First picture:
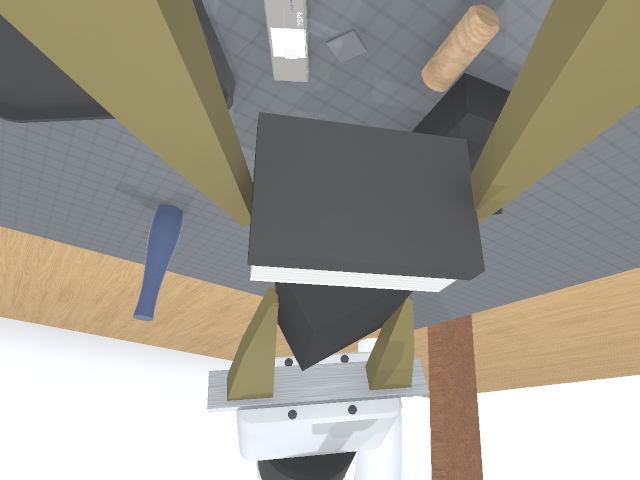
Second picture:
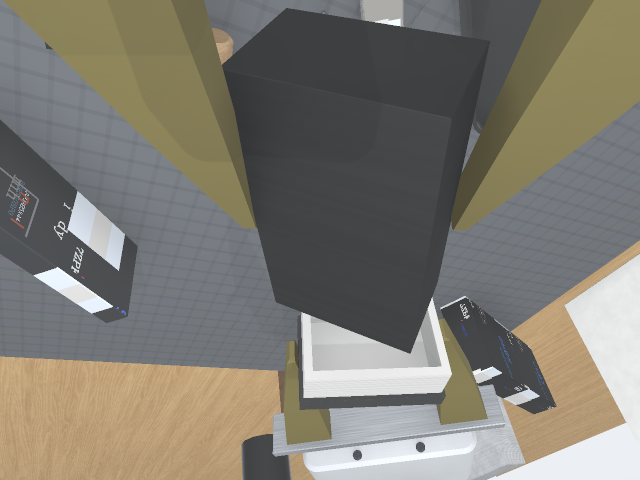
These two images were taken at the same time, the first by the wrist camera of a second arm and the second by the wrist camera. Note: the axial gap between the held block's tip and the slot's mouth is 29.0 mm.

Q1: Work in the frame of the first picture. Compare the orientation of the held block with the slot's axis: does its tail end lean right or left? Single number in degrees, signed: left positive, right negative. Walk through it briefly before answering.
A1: Tip at [353, 265]
50 mm back along its center line: [337, 304]
If it were straight, that would be at [325, 302]
The difference has a component of 12.3 px right
At about 2.16 px/mm, that's 12.3 / 2.16 = 5.7 mm
Its tail end leans asin(5.7 / 50) = 7° that way, so its tip points left
=> -7
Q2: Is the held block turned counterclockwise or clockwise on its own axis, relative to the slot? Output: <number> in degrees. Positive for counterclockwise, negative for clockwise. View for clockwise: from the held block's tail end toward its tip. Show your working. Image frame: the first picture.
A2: Across its tip, its midline runs from [333, 232] to [374, 300]
Matched to the slot, that would run from [352, 228] to [354, 305]
So it's rolled about 29° clockwise
=> -29
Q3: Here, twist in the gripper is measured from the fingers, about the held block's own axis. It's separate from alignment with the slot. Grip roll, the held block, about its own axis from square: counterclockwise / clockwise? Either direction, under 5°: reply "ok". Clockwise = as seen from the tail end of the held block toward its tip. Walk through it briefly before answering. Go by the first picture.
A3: Across its tip, its midline runs from [333, 232] to [374, 300]
Square in the fingers, that would run from [349, 228] to [357, 305]
So it's rolled about 24° clockwise
=> clockwise
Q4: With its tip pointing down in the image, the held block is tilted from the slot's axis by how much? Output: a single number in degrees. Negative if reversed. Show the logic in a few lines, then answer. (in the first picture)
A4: Tip at [353, 265]
50 mm back along its center line: [337, 304]
If it were straight, that would be at [325, 302]
The difference has a component of 1.8 px down in the image
At about 2.15 px/mm, that's 1.8 / 2.15 = 0.8 mm
Its tail end leans asin(0.8 / 50) = 1° that way, so its tip points up in the image
=> -1
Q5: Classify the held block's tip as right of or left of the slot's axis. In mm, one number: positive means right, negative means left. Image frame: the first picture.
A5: 9.5
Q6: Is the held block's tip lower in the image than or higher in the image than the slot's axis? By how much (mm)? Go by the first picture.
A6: lower, 0.8 mm
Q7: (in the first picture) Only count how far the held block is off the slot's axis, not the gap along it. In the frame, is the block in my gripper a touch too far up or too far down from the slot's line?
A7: down
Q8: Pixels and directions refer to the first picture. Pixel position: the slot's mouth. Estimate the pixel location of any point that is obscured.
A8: [347, 228]
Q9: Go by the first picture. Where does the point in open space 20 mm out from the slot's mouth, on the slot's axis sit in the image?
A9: [332, 252]
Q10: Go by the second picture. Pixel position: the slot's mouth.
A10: [373, 333]
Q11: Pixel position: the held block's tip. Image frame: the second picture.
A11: [357, 292]
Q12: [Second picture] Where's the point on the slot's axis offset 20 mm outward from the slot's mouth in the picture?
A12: [380, 304]
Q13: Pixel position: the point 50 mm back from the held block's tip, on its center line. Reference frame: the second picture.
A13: [356, 185]
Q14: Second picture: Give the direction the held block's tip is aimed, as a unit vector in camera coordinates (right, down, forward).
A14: [0.05, 0.65, 0.76]
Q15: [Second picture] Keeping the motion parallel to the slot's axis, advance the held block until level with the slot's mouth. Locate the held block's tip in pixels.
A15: [349, 336]
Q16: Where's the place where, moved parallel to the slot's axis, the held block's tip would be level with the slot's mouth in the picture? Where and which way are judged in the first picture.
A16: [377, 233]
